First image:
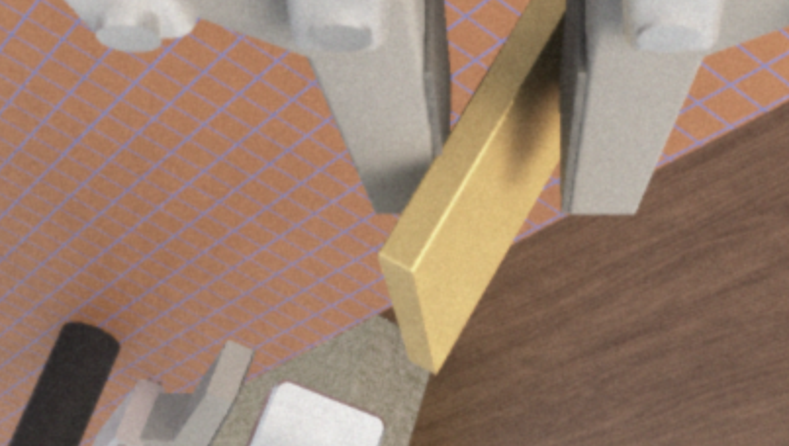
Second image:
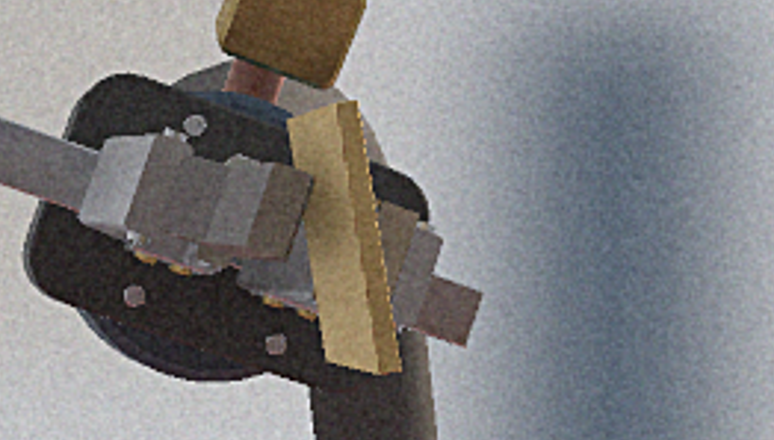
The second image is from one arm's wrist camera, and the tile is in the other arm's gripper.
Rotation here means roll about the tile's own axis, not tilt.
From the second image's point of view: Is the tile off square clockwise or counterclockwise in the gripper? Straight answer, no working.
counterclockwise

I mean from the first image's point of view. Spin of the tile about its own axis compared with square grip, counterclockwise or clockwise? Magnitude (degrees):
clockwise, 29 degrees

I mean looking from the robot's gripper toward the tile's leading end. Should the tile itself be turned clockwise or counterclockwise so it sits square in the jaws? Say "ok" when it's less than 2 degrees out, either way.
counterclockwise
